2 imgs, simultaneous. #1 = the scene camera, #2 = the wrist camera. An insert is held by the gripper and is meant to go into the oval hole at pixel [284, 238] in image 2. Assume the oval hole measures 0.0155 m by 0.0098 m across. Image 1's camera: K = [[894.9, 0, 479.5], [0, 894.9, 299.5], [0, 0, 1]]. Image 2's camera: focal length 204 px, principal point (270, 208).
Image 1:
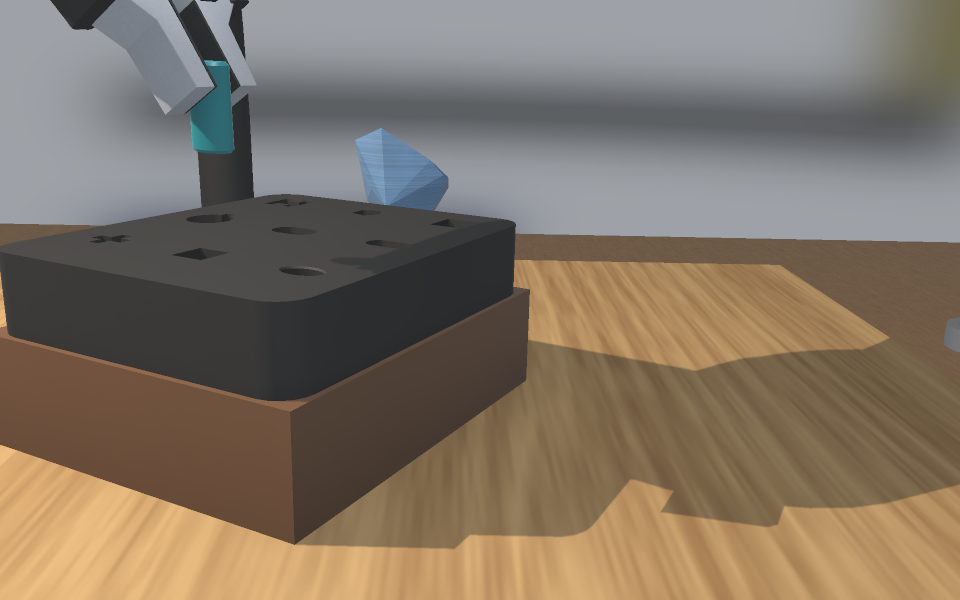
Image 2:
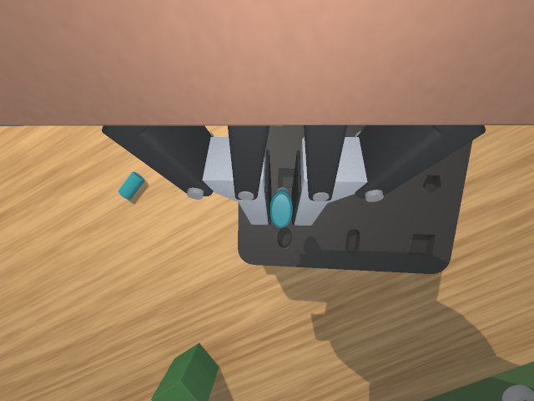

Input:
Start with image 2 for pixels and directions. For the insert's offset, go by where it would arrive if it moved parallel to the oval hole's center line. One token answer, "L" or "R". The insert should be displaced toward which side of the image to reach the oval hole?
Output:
R
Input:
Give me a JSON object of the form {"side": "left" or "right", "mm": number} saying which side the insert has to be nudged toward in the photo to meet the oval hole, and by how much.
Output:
{"side": "right", "mm": 2.5}
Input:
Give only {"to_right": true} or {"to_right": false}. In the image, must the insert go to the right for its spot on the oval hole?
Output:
{"to_right": true}
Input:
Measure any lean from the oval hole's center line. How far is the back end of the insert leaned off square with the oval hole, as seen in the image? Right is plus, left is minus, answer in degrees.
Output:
-2°
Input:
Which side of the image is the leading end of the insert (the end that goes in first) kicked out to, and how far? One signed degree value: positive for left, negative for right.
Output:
-2°
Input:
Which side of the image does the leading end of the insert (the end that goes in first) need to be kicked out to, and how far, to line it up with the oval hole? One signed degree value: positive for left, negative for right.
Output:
2°
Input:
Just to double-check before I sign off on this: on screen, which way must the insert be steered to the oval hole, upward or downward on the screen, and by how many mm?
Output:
Downward, 31.5 mm
